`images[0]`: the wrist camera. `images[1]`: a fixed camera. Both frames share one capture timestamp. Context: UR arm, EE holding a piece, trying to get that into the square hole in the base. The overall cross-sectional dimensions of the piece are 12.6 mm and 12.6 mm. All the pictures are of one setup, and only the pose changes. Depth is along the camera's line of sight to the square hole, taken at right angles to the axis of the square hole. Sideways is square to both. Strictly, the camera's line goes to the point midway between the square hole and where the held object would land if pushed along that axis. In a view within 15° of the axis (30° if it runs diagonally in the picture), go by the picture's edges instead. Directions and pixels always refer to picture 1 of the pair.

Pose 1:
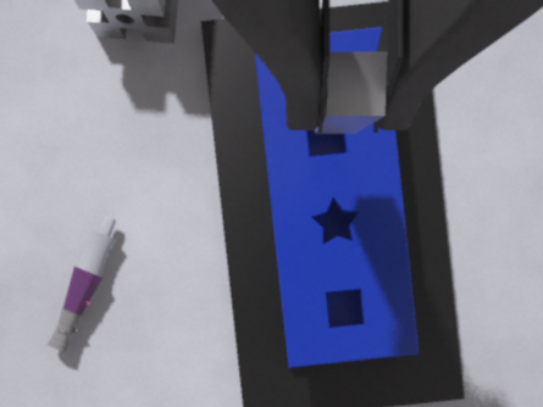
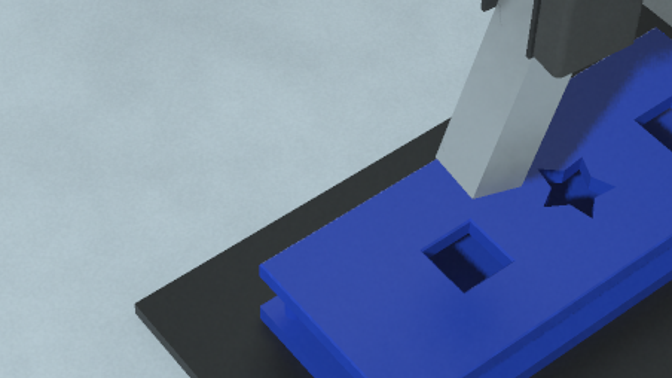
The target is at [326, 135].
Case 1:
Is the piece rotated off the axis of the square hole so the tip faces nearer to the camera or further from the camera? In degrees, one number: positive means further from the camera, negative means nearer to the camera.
16
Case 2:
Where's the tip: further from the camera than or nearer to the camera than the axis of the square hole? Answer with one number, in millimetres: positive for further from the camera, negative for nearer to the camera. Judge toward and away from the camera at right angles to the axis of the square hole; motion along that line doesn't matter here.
-1
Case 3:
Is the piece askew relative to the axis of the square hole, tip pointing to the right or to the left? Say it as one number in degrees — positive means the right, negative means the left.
-3
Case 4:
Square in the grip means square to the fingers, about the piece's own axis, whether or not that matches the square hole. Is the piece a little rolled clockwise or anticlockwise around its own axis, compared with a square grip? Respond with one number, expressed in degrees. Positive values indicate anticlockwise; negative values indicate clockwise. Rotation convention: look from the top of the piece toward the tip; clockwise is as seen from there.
0

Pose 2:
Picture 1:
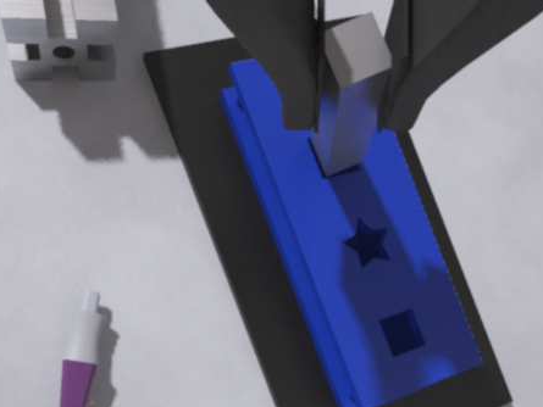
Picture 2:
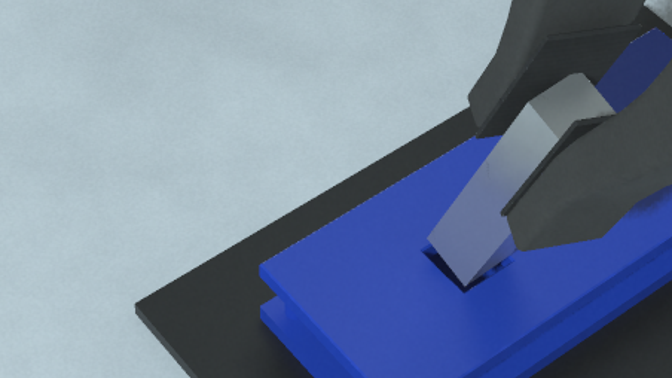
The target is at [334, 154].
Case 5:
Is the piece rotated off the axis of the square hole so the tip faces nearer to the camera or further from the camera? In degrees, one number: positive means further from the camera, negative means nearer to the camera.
17
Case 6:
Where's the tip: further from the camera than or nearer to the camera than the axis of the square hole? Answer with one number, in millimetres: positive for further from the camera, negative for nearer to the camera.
0
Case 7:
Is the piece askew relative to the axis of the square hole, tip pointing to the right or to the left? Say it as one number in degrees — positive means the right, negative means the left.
9
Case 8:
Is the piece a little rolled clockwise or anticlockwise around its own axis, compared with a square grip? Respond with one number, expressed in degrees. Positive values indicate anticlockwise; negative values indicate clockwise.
23

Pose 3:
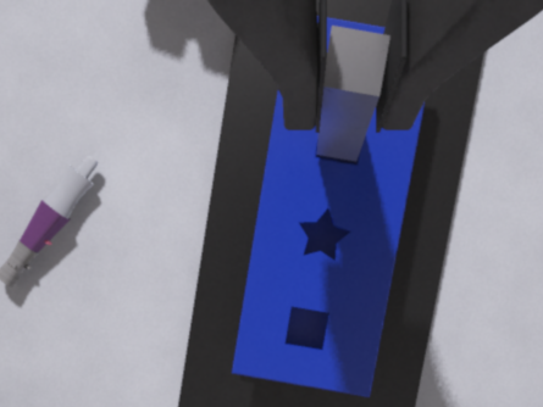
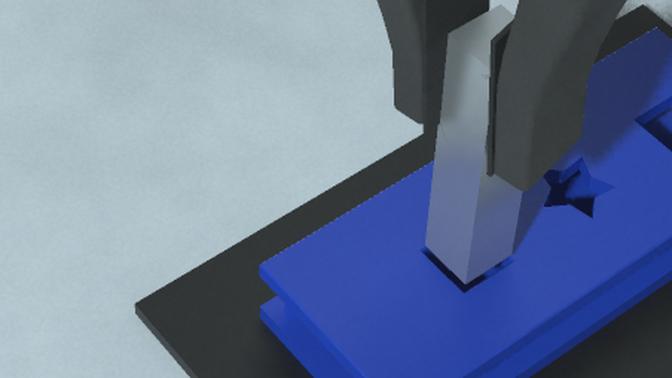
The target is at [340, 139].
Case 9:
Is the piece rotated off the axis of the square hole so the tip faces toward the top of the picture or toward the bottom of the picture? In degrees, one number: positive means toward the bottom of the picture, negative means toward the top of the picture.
0
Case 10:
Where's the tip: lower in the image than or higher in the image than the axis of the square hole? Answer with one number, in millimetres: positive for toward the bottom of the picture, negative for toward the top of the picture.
0
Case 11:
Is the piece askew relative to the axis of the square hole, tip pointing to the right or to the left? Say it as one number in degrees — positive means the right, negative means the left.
0
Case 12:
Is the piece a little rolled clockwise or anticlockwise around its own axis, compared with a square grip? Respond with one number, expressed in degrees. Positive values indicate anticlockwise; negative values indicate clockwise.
-10

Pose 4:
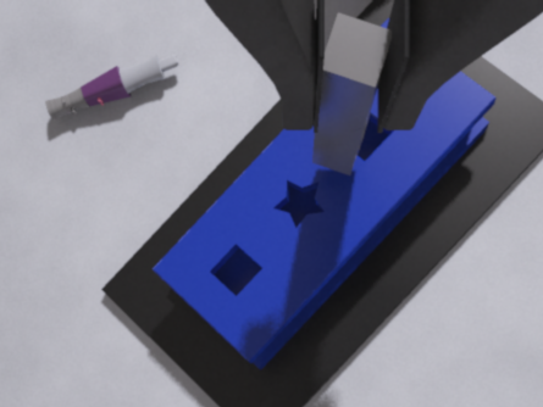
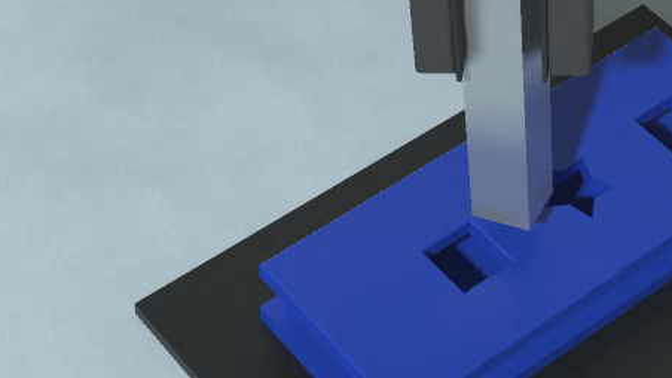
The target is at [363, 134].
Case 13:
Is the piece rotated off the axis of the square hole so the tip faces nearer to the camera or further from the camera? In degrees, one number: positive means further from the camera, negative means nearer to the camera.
9
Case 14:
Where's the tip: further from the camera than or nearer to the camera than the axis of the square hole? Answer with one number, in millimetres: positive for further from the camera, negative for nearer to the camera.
-8
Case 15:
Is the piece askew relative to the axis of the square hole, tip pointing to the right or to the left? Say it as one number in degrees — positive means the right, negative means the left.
-8
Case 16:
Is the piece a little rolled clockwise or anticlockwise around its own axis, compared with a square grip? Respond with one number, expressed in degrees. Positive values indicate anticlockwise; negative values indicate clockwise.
-19
